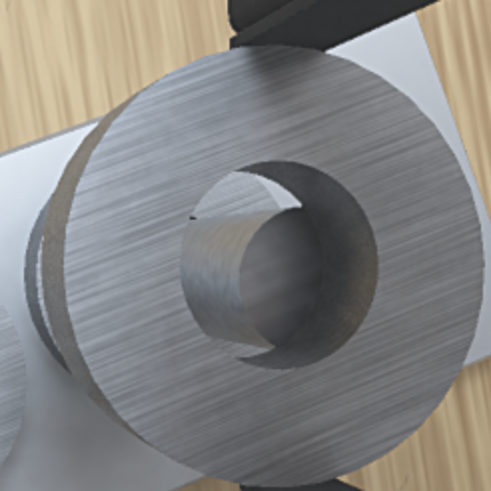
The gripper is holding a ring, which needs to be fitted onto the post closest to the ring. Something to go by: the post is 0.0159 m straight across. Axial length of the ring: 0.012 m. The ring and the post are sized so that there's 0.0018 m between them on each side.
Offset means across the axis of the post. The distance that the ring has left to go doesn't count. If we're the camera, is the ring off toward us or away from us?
toward us
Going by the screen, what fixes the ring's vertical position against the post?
Bring it lower
